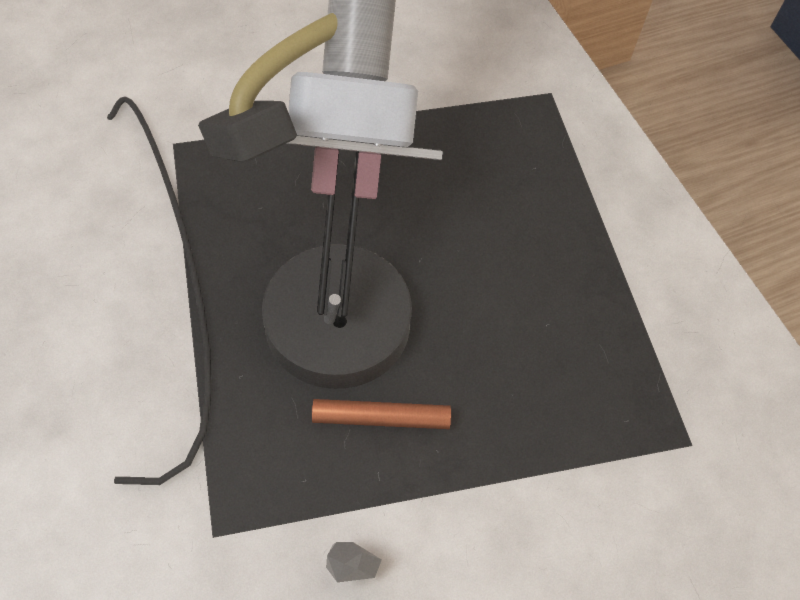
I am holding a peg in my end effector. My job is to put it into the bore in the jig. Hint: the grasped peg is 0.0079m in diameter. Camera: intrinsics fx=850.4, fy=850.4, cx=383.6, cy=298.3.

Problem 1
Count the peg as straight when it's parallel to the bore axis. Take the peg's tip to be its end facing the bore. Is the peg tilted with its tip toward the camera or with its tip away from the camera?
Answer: It's tilted 5° with its tip away from the camera.
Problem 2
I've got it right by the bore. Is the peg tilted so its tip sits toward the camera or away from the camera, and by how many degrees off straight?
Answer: Tip away from the camera, 5°
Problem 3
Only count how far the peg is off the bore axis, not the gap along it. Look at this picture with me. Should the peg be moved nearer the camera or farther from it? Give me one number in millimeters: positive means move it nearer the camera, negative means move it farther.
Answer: -2.5 mm
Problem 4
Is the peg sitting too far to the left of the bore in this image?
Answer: Yes
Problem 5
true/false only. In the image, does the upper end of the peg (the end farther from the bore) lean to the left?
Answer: false
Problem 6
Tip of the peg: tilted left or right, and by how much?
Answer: Left by 8°
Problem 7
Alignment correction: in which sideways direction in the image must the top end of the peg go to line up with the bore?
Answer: Left
